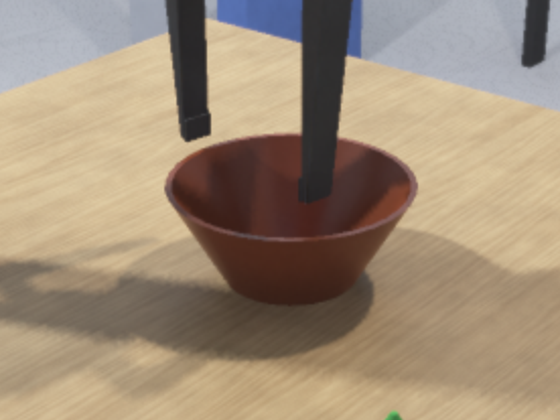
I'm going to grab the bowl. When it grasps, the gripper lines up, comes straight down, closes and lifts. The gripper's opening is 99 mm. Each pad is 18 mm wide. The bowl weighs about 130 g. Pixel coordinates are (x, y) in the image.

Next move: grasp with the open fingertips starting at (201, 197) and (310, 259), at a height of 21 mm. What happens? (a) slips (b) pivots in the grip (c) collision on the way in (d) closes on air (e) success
b
